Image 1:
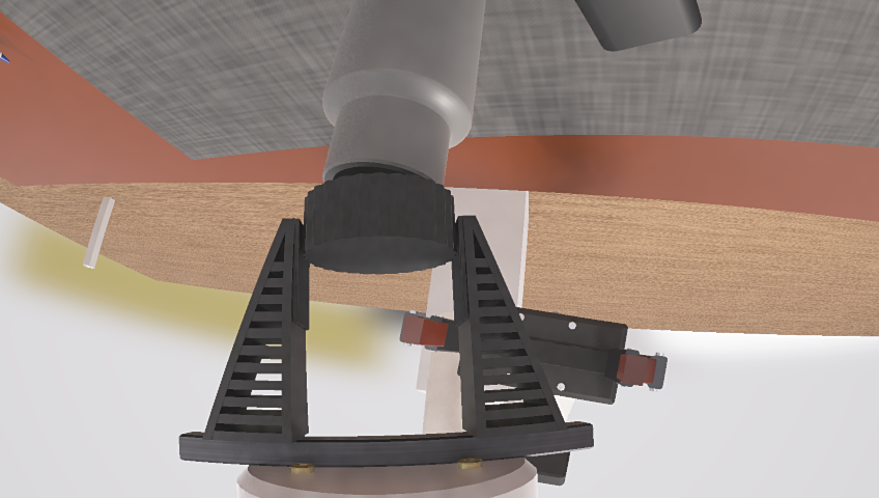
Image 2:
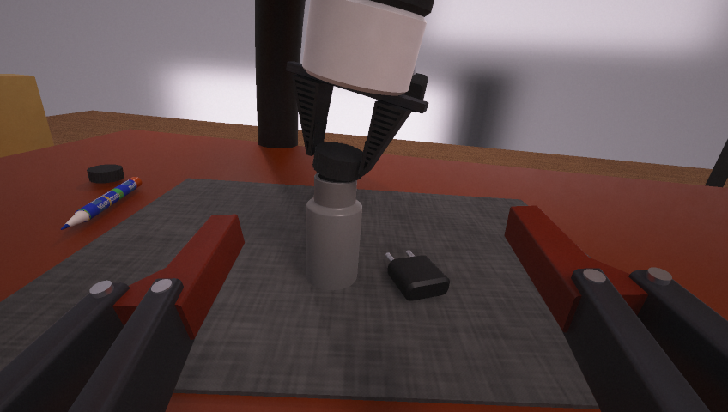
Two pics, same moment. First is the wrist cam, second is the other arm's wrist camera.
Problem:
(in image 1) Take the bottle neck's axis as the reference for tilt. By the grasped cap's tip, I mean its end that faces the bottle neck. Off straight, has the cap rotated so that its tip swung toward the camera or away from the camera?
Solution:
Toward the camera
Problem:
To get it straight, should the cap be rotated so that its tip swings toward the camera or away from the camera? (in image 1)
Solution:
Away from the camera
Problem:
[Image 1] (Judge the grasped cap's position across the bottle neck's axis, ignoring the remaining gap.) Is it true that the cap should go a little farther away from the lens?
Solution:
Yes
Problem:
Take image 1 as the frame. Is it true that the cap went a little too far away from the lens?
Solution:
No
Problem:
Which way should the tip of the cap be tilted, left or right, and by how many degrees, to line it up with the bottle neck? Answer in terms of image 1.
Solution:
Right, 10.3 degrees
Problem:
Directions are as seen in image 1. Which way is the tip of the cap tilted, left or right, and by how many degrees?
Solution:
Left, 10.3 degrees
